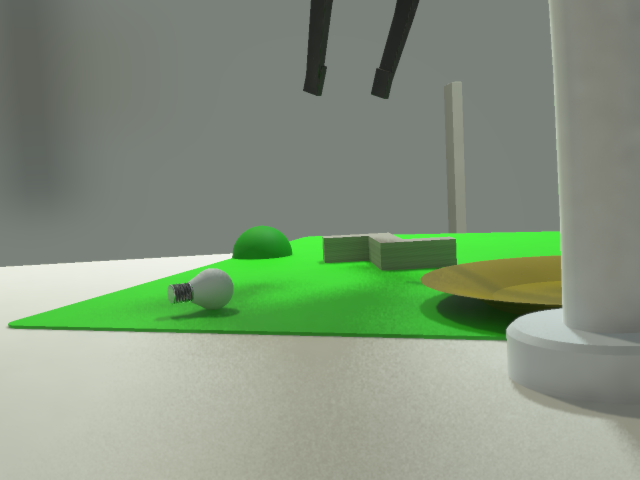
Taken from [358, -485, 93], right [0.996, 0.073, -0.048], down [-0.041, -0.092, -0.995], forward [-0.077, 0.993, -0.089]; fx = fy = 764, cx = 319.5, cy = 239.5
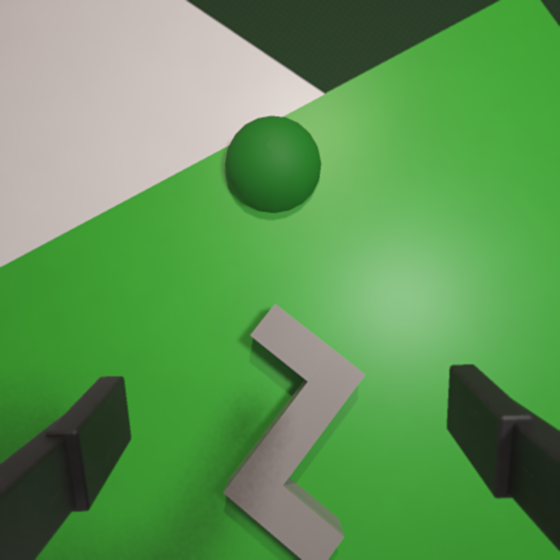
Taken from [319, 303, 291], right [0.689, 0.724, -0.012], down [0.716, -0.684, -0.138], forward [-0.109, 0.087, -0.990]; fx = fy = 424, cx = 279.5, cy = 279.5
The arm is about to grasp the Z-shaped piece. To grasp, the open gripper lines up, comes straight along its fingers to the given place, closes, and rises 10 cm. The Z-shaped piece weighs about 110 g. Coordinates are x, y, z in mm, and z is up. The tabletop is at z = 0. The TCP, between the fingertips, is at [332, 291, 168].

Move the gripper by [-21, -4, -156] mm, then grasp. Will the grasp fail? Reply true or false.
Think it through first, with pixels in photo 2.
Open fingertips: [190, 350] and [328, 345]
Their height above the table: 12 mm
Way in: a finger hits the Z-shaped piece at [342, 370].
Answer: true

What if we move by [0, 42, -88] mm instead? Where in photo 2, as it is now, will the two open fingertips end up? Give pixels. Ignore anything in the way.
[257, 319] and [438, 312]

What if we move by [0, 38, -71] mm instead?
[248, 323] and [446, 316]

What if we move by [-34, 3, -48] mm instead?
[124, 320] and [347, 313]

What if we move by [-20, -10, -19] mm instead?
[87, 373] and [359, 364]

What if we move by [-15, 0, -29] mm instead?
[130, 362] and [384, 354]

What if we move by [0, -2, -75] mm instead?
[185, 384] and [382, 377]

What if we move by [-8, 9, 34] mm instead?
[76, 374] and [508, 359]

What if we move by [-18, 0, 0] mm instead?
[87, 361] and [400, 350]
